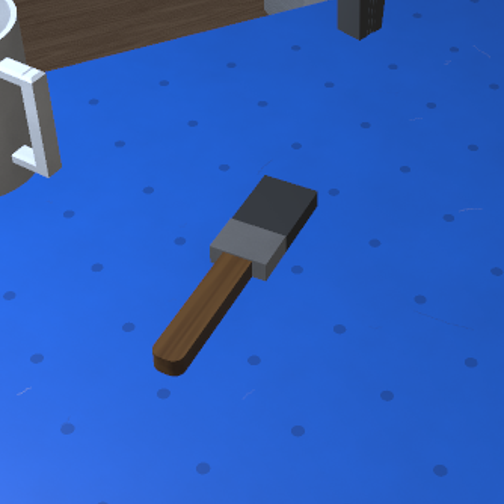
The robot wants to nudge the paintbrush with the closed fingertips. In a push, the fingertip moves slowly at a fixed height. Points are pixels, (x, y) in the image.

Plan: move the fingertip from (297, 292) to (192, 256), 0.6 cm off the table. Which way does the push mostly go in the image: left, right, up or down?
left

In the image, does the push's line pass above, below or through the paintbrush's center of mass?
Below it

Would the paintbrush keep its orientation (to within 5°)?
No
